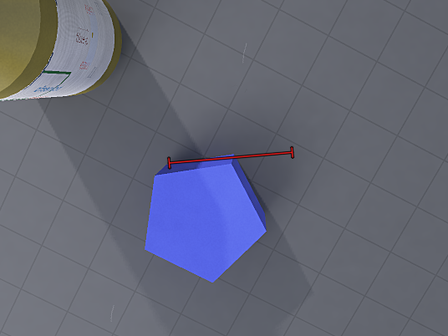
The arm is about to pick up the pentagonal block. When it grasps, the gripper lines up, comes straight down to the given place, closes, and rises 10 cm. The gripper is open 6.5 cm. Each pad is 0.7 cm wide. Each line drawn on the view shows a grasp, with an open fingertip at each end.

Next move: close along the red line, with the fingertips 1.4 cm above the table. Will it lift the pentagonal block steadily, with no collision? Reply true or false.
false
